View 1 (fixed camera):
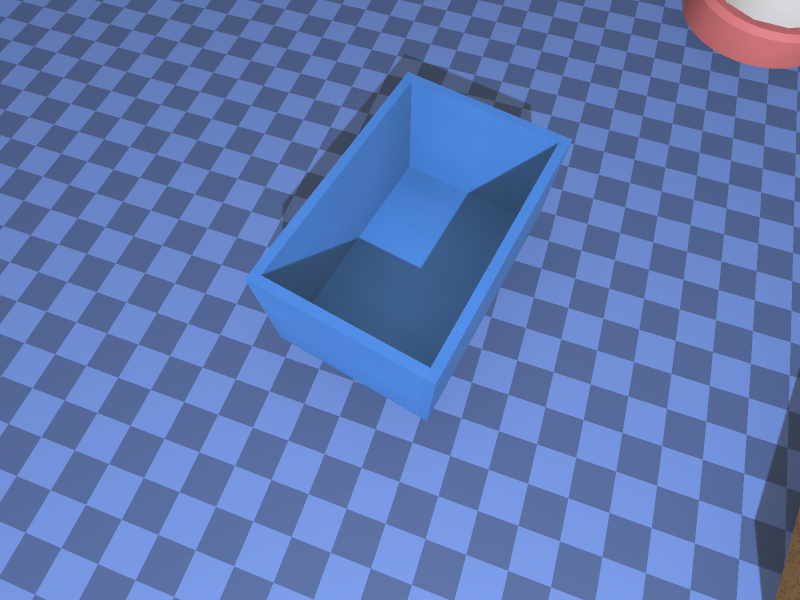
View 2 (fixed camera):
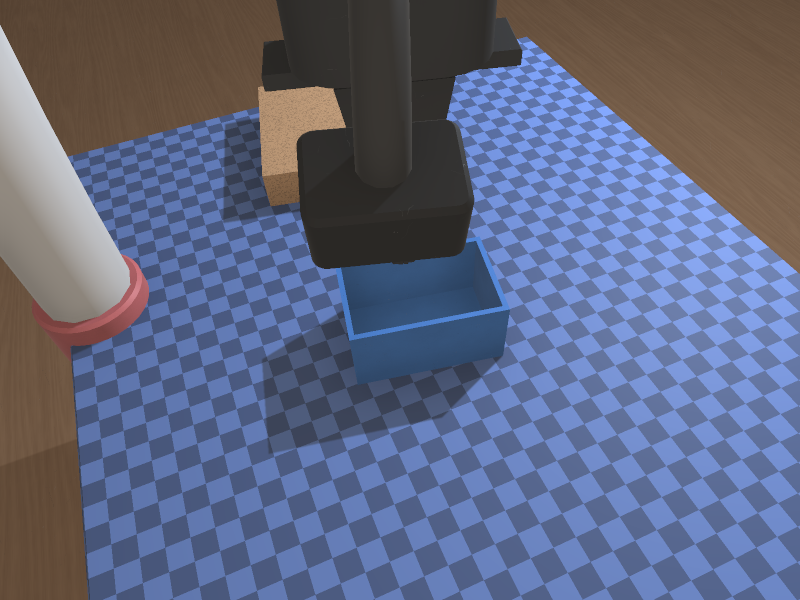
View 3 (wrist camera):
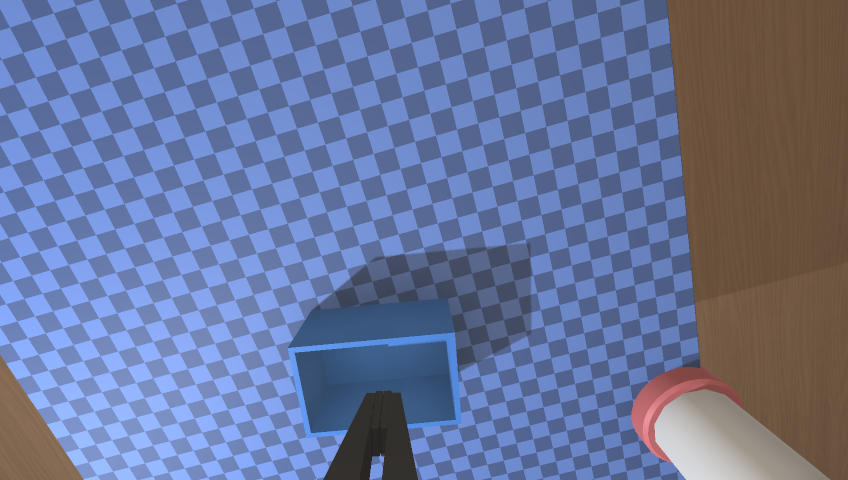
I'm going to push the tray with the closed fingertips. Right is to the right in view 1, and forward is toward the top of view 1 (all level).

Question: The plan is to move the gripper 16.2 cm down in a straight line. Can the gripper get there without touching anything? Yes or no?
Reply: Yes
